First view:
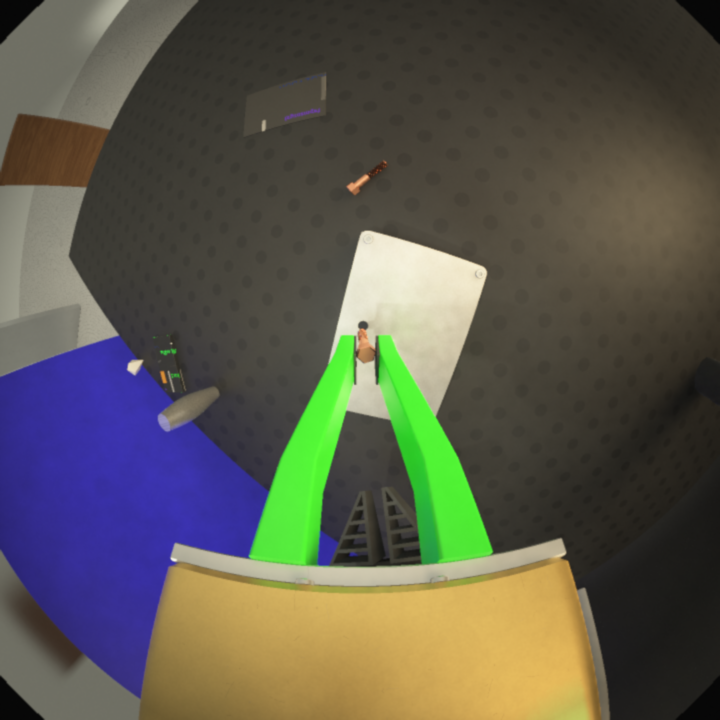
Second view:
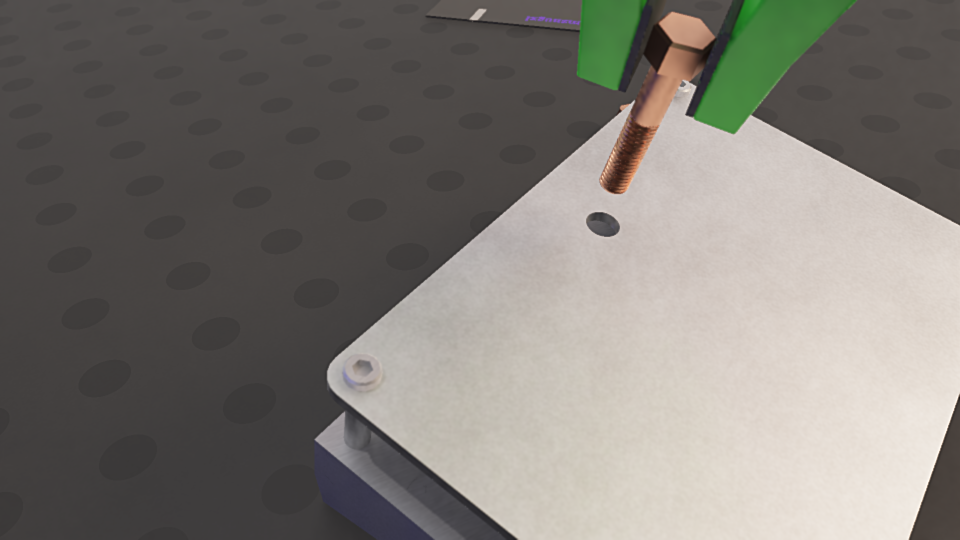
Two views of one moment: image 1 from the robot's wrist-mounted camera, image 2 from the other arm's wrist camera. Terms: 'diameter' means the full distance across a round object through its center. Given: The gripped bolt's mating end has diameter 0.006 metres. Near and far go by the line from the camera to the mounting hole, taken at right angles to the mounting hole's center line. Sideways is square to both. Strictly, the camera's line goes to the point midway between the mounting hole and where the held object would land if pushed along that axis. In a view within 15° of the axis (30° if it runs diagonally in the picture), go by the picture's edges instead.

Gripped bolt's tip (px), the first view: (361, 333)
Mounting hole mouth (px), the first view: (363, 325)
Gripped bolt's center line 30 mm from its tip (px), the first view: (365, 350)
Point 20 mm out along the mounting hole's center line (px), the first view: (363, 333)
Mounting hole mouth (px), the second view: (602, 224)
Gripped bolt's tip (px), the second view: (613, 184)
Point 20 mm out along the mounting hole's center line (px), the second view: (631, 151)
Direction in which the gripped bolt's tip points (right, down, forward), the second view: [-0.19, 0.59, 0.78]
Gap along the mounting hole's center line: 12 mm
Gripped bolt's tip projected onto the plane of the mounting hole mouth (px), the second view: (596, 228)
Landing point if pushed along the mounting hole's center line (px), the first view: (361, 328)
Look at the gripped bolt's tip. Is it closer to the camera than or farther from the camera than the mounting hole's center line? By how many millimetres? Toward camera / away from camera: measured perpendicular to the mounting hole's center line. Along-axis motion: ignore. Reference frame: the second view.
Closer, 2 mm
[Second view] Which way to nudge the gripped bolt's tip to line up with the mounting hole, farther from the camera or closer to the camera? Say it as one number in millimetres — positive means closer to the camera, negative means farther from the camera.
-2
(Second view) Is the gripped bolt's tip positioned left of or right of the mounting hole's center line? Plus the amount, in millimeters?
Left, 1 mm
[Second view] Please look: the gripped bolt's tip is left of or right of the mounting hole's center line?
Left
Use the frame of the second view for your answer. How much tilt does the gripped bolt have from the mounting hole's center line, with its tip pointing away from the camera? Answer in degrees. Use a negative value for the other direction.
3
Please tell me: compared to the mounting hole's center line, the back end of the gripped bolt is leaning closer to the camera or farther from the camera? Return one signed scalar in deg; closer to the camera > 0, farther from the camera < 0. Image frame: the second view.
3
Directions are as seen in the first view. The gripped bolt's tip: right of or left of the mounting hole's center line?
Left
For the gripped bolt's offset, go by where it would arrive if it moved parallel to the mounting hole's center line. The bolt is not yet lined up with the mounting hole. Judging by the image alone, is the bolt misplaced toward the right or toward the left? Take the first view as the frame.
Toward the left
